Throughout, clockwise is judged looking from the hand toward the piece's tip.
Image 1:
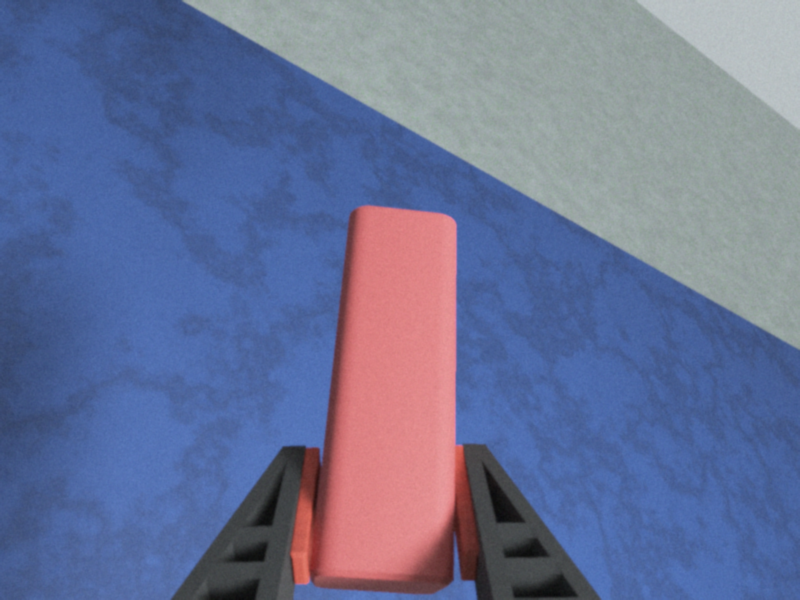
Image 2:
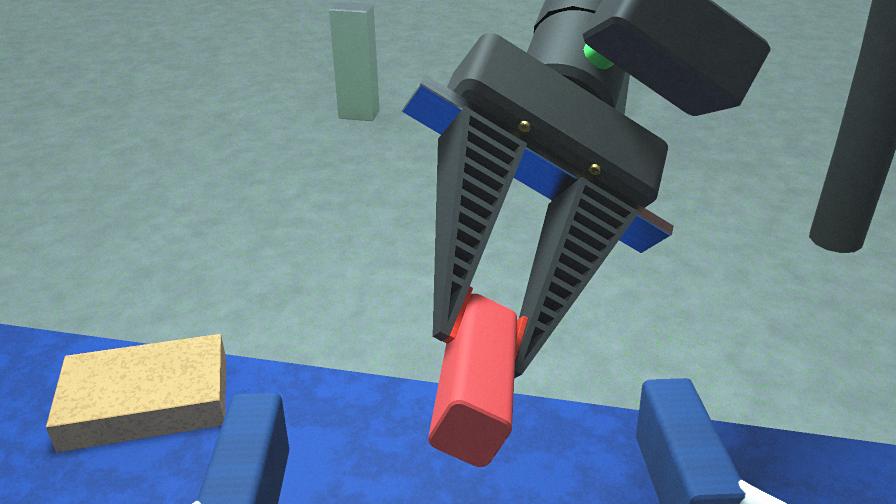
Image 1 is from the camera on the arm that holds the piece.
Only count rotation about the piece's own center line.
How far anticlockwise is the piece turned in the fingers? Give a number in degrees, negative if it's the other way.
-5
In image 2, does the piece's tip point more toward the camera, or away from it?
Toward
